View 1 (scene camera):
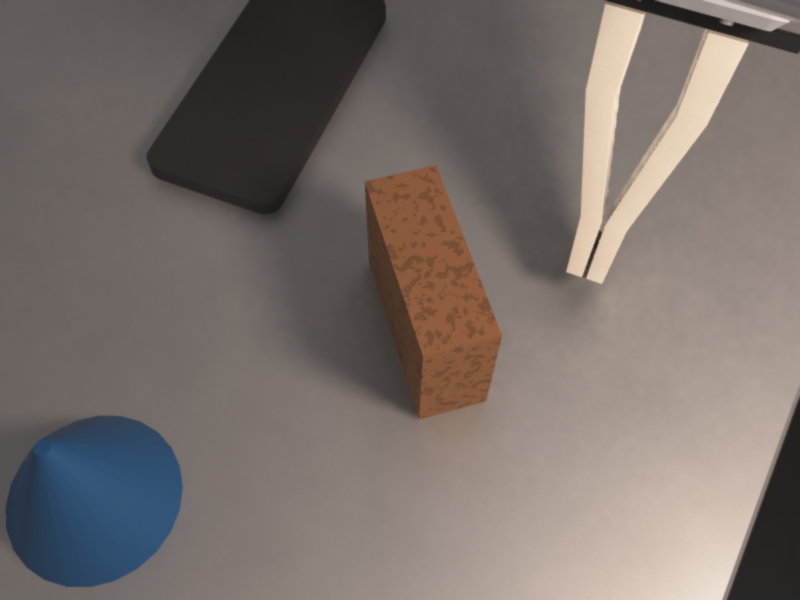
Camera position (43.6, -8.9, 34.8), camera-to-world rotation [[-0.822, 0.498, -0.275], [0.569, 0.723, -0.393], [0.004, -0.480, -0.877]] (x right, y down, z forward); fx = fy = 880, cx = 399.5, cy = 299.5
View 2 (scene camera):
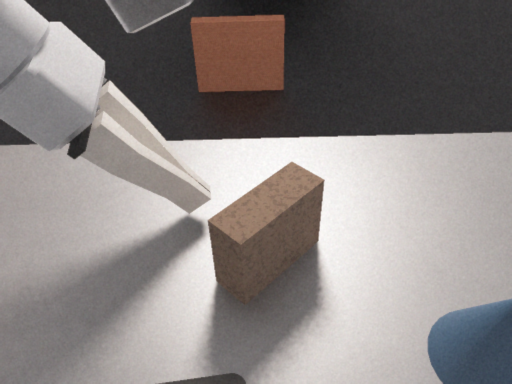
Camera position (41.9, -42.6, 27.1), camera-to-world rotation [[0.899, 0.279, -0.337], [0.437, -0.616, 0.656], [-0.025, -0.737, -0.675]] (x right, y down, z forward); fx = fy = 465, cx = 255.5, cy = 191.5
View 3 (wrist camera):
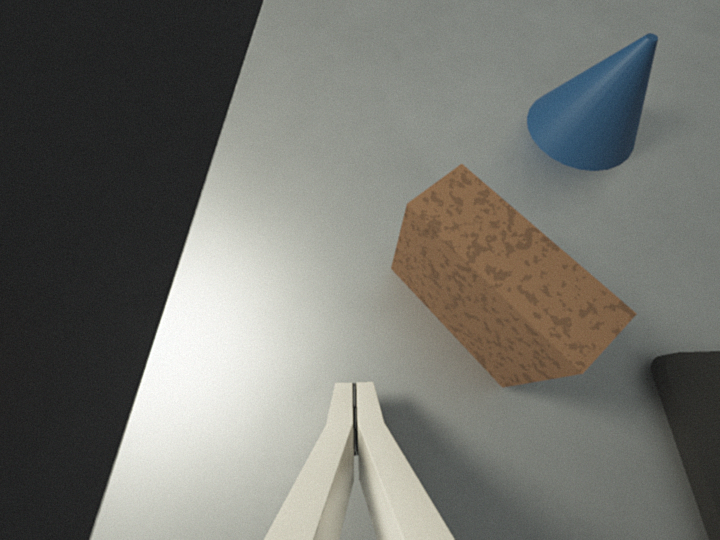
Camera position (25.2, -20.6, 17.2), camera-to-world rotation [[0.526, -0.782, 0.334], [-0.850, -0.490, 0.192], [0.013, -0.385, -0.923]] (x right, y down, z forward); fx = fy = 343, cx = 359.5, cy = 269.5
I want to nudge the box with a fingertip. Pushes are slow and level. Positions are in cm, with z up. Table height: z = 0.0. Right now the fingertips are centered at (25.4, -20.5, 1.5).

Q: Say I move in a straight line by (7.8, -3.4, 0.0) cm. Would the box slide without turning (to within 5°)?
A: No.

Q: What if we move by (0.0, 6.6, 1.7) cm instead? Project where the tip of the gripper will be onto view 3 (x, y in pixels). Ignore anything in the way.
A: (220, 316)

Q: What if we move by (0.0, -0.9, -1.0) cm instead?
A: (372, 419)
